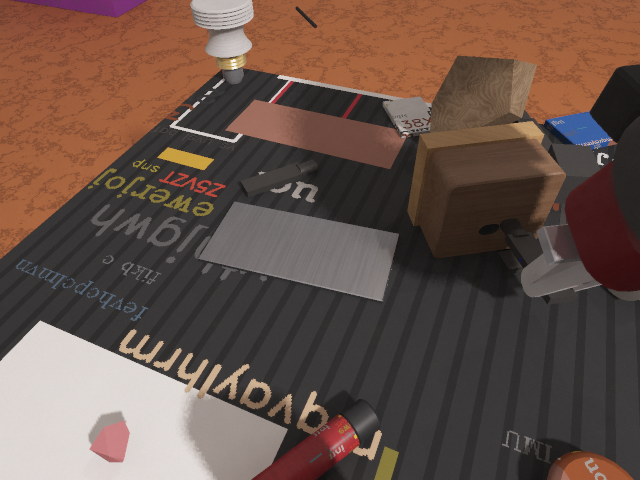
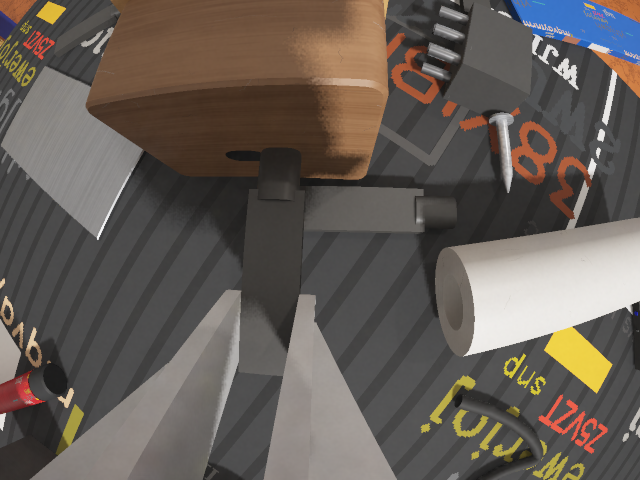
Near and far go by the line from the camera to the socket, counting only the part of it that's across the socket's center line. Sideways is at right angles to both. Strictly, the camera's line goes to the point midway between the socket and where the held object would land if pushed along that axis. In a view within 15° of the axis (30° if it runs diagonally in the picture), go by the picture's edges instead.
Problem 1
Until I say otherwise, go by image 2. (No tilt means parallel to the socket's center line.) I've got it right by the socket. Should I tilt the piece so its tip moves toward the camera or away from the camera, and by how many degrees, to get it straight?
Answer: Tip toward the camera, 3°
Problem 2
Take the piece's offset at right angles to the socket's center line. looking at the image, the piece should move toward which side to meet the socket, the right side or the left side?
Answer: the left side
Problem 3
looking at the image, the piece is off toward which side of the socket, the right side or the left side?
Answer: the right side
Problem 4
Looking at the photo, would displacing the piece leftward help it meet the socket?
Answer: Yes
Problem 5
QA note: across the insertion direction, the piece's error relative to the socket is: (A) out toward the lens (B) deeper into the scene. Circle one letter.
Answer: A
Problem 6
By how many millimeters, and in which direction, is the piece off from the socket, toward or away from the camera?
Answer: 6 mm toward the camera
